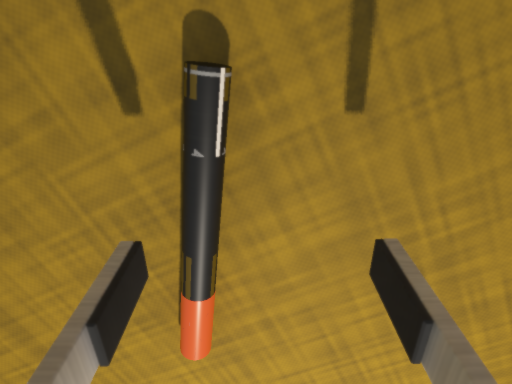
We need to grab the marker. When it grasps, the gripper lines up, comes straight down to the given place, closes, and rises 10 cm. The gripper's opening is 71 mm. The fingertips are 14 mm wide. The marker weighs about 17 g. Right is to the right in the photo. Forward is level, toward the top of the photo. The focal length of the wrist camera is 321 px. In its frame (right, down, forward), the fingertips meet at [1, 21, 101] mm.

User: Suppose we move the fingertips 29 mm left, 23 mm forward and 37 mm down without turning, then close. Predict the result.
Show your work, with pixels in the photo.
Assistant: Open fingertips: [91, 150] and [275, 148]
Their height above the table: 7 mm
Way in: clear.
The fingers overlap it by 9 mm from their tips.
Width at the pads: 15 mm
Once gripped, the pads press on it head-on.
Weight: about 17 g
Center of mass: [200, 236], 40 mm horizontally from the middle of where it's gripped
The pads can hold that.
Answer: It's held firmly, and lifts cleanly.
